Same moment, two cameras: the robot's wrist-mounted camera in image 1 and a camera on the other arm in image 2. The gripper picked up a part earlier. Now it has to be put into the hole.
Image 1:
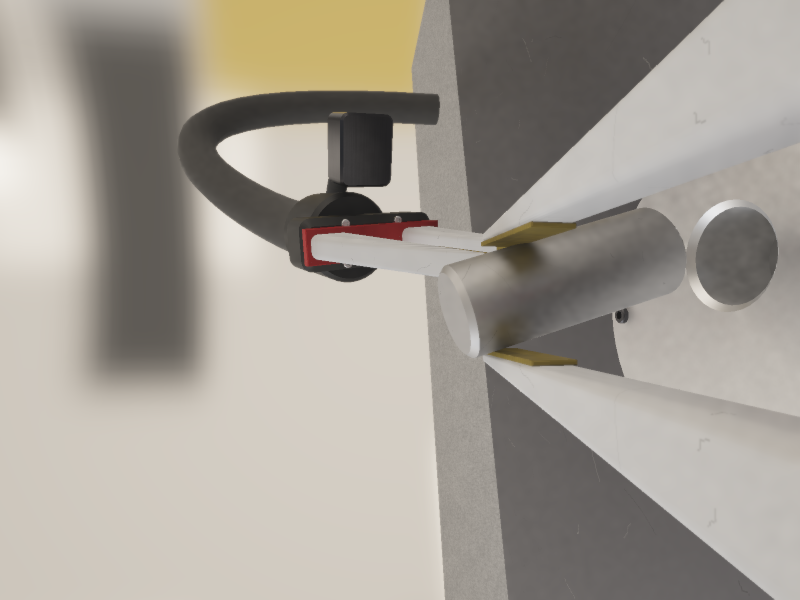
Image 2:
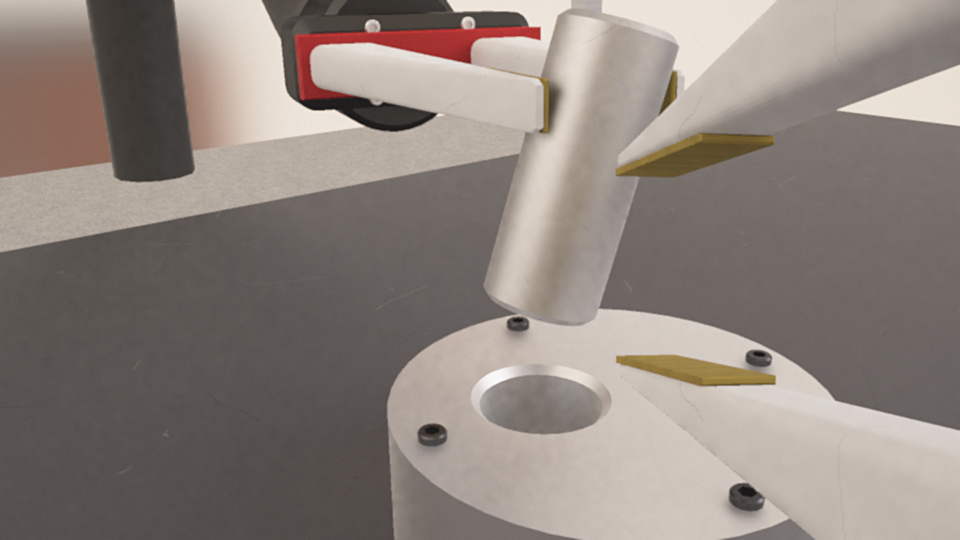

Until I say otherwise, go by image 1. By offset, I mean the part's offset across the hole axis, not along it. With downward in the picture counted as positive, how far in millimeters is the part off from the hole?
-1.3 mm

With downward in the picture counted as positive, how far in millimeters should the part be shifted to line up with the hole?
+1.3 mm

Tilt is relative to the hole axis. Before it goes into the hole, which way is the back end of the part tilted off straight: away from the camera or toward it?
The back end is tilted 3° toward the camera.

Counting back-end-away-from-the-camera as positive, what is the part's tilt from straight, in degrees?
-3 degrees

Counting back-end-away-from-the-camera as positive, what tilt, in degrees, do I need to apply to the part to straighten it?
3 degrees

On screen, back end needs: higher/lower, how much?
Higher, 17°
